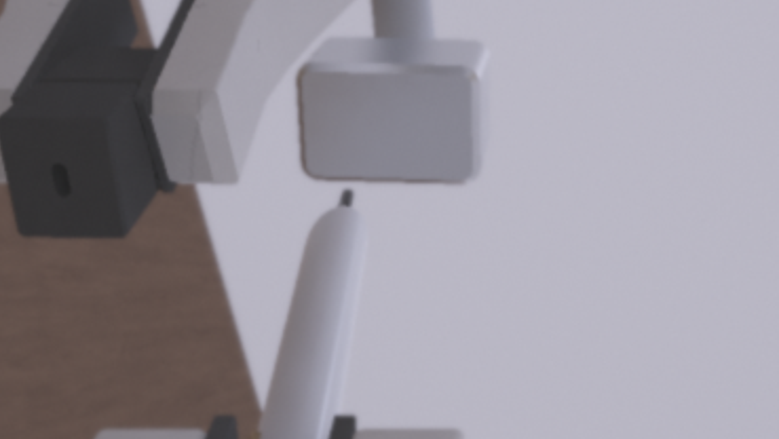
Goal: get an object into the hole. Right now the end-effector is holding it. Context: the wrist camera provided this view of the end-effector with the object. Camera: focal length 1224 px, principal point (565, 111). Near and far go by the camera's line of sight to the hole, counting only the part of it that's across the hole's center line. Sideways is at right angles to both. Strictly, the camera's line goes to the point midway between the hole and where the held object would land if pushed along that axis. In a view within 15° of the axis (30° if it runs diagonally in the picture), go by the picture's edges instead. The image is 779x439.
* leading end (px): (344, 202)
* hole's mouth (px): (61, 180)
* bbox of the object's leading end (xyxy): [335, 187, 354, 217]
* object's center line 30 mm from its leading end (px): (310, 368)
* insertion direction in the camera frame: [0.03, -0.40, 0.92]
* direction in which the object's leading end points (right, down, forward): [-0.07, -0.40, 0.91]
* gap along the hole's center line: 7 mm
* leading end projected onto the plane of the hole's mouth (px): (356, 173)

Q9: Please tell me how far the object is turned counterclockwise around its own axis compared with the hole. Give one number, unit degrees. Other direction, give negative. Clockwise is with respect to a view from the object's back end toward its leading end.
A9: -22

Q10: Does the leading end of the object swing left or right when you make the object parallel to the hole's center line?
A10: right

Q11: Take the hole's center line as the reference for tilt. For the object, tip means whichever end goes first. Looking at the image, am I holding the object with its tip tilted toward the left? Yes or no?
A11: Yes

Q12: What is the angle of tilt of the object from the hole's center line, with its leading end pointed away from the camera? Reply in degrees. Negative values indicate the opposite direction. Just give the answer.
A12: 3

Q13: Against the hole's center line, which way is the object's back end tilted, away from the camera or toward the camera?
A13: toward

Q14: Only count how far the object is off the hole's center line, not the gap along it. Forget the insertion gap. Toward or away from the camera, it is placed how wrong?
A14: Too much toward the camera
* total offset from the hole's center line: 34 mm
